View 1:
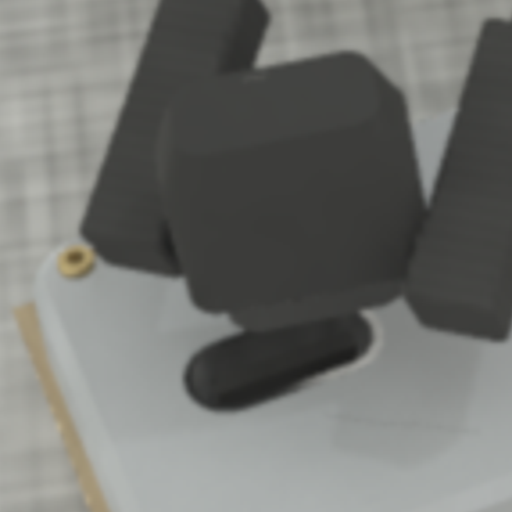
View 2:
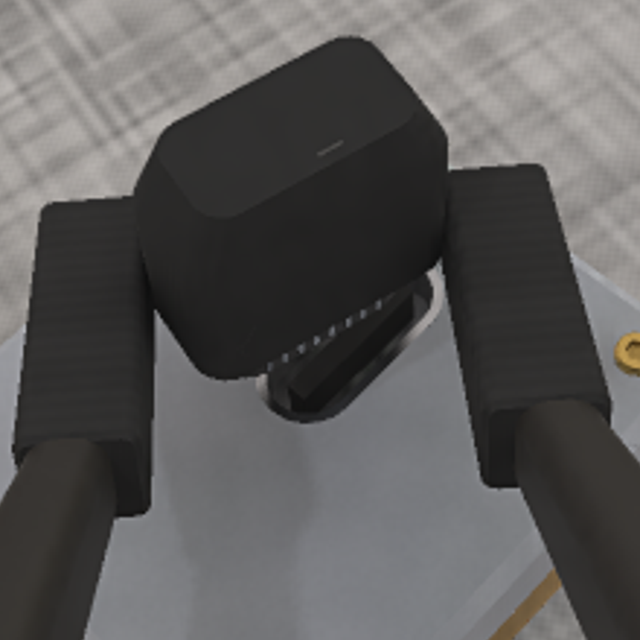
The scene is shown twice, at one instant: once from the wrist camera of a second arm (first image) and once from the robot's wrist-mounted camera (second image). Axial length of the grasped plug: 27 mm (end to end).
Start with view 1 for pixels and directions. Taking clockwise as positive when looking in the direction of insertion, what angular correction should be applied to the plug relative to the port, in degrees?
-14°
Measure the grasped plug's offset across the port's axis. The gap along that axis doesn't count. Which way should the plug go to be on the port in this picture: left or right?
left
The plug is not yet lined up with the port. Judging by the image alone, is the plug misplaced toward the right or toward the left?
Toward the right
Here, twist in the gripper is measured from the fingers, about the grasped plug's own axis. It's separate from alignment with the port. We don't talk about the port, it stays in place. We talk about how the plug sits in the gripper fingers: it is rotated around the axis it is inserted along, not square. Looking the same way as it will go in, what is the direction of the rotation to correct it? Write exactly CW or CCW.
CW
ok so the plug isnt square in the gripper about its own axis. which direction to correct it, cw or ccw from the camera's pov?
cw
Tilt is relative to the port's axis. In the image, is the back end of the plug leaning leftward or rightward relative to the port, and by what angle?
Leftward, 4°
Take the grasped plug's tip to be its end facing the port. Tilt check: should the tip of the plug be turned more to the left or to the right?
left
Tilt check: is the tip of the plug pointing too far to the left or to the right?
right
